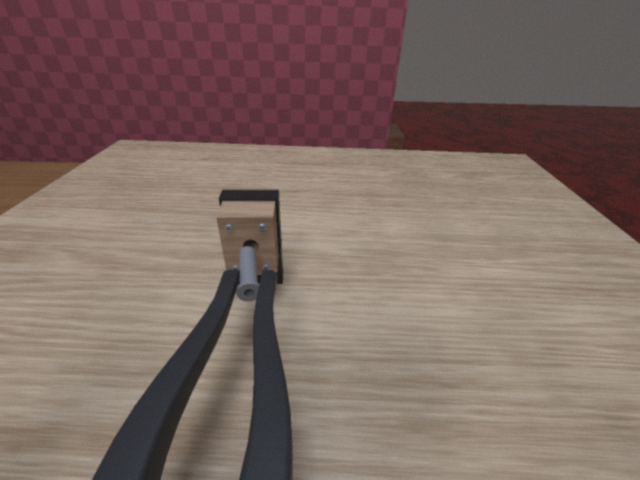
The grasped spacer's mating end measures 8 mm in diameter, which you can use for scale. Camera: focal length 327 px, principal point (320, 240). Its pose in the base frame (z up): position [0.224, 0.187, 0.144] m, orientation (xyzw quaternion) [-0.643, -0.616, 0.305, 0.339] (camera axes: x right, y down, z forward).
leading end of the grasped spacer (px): (247, 252)
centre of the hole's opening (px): (251, 246)
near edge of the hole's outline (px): (252, 239)
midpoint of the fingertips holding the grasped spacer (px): (251, 272)
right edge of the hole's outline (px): (259, 247)
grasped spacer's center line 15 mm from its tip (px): (248, 271)
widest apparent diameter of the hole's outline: 16 px
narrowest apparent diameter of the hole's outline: 13 px
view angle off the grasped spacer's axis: 37.1°
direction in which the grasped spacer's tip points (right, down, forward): [-0.21, -0.57, 0.79]
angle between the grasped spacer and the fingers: 12.1°
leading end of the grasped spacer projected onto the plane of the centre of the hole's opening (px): (247, 248)
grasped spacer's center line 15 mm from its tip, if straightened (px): (243, 272)
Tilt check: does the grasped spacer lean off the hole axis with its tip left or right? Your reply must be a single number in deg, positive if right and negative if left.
-8.4
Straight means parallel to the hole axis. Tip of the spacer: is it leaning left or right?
Left.
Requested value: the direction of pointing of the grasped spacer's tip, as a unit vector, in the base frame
[-0.99, -0.15, -0.01]
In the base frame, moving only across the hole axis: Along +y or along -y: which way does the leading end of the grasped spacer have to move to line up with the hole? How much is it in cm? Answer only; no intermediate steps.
0.17 cm +y
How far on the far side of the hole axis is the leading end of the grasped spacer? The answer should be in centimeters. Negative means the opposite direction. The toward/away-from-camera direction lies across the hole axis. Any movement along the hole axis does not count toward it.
0.21
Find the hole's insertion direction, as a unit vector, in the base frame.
[-1.00, 0.00, 0.00]
